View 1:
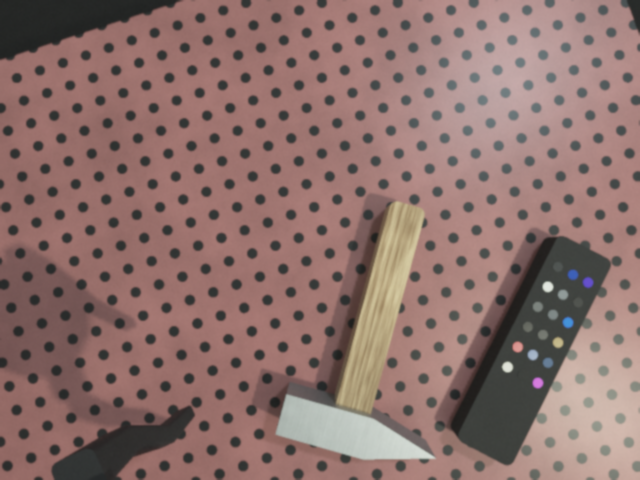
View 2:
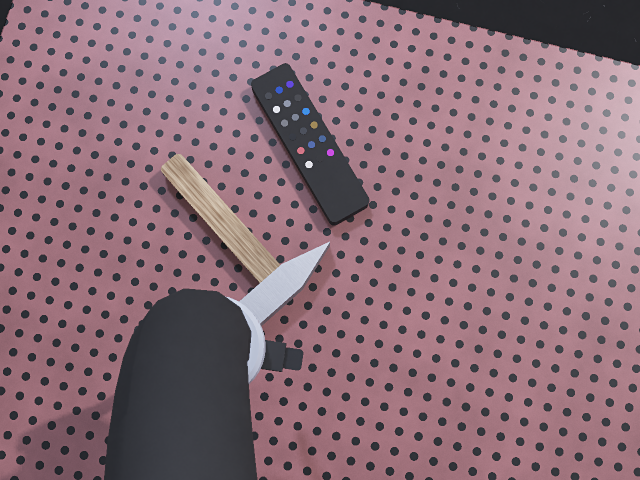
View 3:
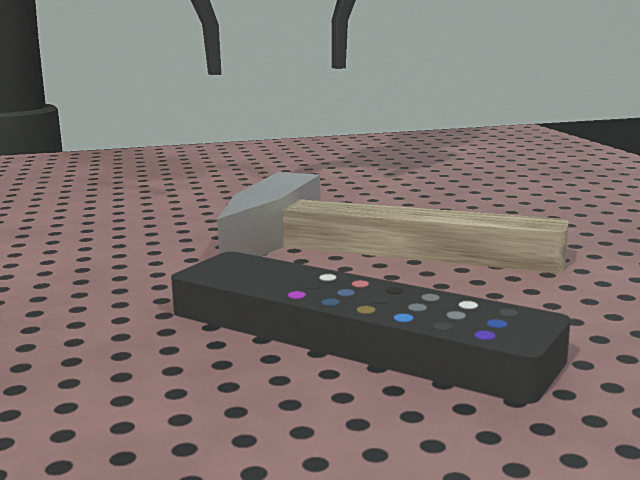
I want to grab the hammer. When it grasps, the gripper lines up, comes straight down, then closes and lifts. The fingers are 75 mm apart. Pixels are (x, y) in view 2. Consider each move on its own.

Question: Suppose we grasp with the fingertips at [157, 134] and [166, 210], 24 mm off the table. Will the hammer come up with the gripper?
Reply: No

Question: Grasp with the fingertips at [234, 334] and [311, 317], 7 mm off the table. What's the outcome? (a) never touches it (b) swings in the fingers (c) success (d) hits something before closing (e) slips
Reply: e

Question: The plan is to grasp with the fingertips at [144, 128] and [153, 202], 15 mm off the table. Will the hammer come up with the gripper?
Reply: No.

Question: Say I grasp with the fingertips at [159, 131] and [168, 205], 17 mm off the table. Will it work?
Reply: No.

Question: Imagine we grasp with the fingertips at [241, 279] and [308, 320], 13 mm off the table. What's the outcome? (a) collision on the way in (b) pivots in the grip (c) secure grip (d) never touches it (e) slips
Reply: c
